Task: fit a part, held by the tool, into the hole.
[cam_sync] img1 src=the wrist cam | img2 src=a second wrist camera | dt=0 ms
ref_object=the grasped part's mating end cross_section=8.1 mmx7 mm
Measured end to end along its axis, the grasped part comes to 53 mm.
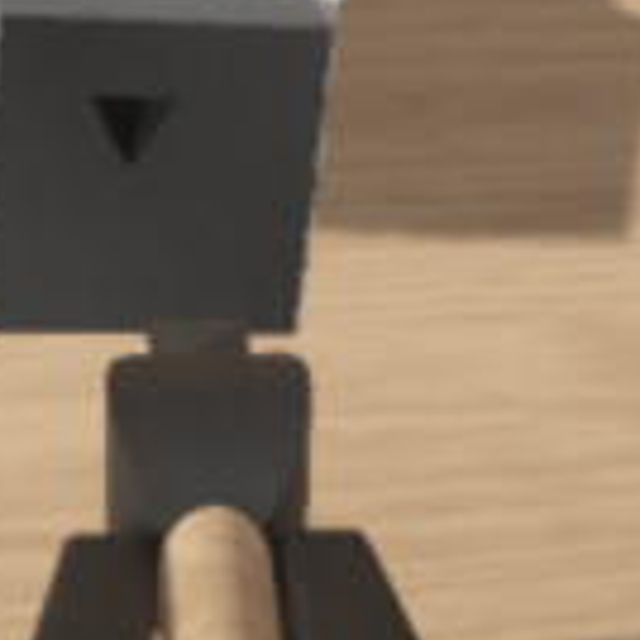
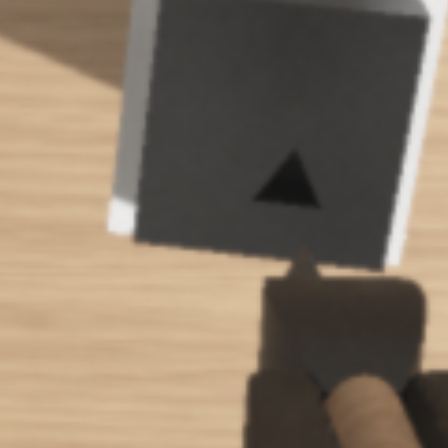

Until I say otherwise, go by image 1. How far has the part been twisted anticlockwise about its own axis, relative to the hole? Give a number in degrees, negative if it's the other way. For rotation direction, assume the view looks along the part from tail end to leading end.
4.8
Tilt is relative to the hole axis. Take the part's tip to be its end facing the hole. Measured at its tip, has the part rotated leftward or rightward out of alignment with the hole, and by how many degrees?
Rightward, 6.0°
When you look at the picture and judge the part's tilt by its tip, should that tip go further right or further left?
The tip should go further left.
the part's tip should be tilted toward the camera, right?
yes
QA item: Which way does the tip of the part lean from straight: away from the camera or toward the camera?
The tip leans 2.3° away from the camera.
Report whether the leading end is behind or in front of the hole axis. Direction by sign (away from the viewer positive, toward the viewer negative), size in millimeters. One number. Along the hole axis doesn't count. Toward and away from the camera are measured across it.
3
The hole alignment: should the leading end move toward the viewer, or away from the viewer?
toward
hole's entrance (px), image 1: (132, 121)
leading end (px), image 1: (196, 345)
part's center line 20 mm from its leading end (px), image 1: (206, 477)
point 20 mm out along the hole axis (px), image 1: (158, 201)
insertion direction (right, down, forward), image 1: [-0.19, -0.28, 0.94]
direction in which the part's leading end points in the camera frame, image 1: [-0.08, -0.28, 0.96]
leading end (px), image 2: (301, 283)
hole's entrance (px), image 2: (289, 185)
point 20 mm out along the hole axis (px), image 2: (294, 239)
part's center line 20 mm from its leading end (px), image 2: (334, 367)
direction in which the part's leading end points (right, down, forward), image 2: [0.00, -0.40, 0.92]
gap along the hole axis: 42 mm
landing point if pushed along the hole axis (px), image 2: (289, 162)
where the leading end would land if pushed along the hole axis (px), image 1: (134, 150)
